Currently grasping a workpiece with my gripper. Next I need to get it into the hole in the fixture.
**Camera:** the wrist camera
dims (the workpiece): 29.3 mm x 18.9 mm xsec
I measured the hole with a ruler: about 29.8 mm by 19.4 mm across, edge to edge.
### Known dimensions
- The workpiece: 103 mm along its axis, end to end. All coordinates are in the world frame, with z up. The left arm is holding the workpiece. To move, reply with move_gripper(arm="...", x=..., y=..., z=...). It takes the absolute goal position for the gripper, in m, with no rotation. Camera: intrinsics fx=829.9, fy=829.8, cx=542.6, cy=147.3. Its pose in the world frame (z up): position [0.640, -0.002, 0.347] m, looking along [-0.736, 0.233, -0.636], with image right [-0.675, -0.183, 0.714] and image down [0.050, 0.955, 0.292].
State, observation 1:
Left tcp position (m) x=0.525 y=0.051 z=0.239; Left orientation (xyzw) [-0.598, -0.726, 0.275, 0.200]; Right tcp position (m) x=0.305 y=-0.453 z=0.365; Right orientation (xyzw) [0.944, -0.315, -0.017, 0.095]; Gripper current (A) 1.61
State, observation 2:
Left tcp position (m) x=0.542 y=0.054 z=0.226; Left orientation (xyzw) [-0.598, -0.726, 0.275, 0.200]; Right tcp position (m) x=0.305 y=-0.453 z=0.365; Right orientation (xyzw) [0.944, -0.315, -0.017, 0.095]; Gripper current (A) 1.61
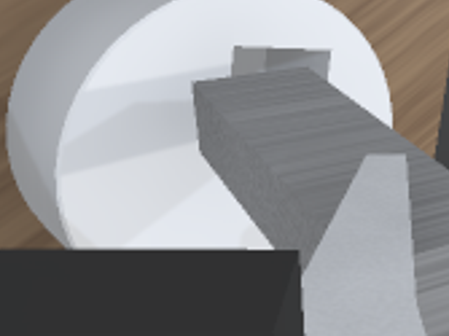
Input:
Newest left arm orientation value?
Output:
[-0.598, -0.726, 0.275, 0.200]

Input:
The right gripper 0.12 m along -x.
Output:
move_gripper(arm="right", x=0.185, y=-0.453, z=0.365)

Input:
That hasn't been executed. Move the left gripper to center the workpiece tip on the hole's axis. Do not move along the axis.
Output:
move_gripper(arm="left", x=0.529, y=0.050, z=0.226)
